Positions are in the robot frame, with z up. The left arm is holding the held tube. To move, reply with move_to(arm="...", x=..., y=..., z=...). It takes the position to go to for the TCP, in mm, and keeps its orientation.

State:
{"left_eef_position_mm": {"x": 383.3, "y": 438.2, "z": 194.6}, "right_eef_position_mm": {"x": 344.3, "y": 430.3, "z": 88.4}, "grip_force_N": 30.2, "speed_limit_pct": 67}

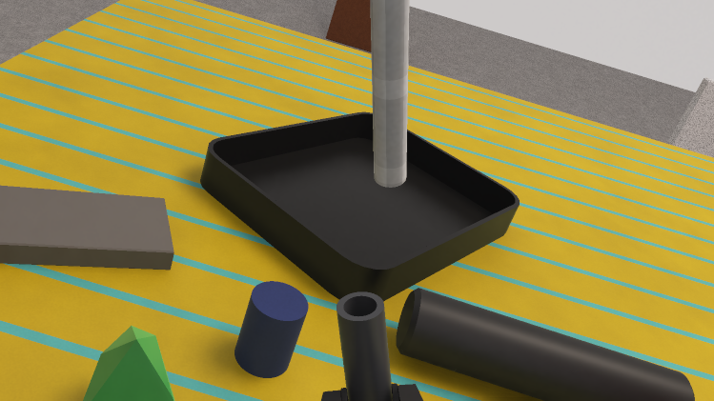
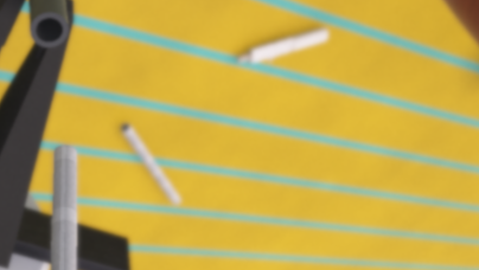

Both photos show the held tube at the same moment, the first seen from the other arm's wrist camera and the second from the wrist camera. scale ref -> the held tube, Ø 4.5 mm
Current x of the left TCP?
383.3
